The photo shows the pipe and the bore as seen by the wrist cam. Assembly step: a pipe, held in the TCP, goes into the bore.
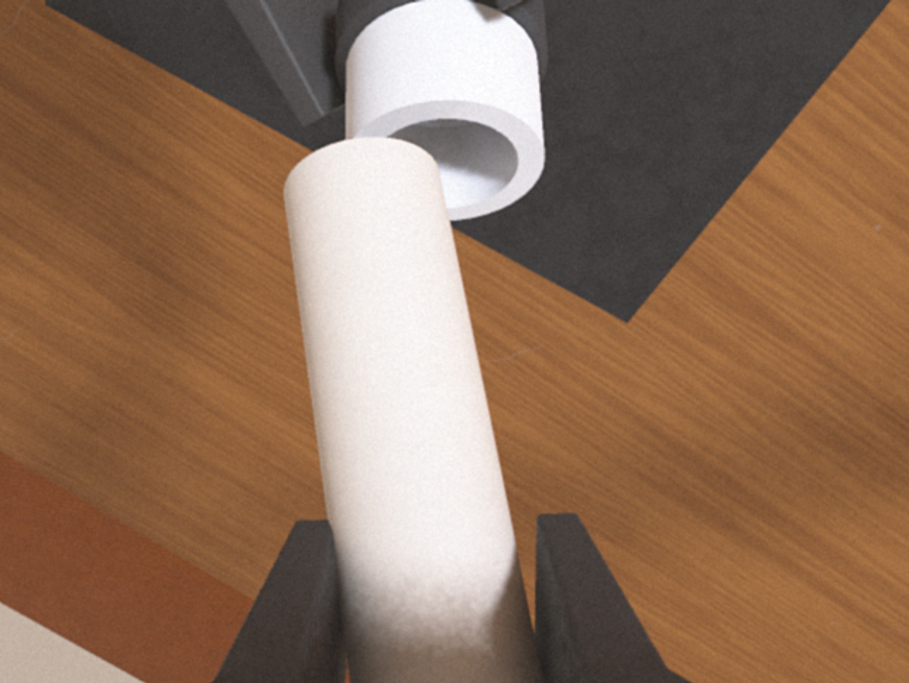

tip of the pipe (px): [362, 188]
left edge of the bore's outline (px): [371, 167]
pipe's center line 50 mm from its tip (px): [435, 613]
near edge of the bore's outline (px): [447, 118]
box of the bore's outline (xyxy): [371, 118, 518, 207]
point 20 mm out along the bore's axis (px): [449, 305]
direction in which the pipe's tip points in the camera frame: [-0.17, -0.94, 0.29]

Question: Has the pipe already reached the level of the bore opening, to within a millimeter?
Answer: no
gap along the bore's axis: 8.3 mm
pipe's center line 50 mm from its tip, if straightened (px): [362, 621]
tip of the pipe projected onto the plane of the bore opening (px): [362, 130]

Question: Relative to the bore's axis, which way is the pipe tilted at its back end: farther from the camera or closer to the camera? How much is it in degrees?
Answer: 0°

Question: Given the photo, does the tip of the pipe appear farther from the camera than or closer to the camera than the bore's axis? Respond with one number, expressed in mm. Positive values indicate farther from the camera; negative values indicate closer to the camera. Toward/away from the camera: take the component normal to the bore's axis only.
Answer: -7.6

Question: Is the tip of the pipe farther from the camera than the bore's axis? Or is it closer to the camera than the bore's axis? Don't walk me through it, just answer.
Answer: closer

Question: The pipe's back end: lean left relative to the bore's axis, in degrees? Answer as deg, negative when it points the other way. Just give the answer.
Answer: -8
